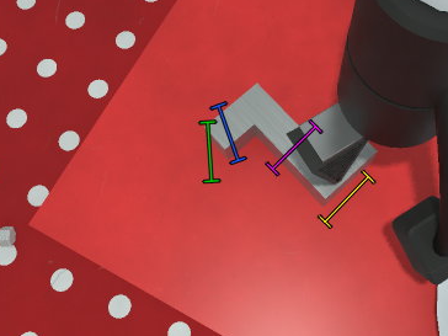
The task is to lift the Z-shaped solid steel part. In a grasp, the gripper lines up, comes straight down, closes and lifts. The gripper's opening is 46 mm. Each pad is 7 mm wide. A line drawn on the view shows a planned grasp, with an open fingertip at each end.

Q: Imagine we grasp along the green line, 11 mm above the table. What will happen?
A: A finger catches its edge, and pushes it aside.
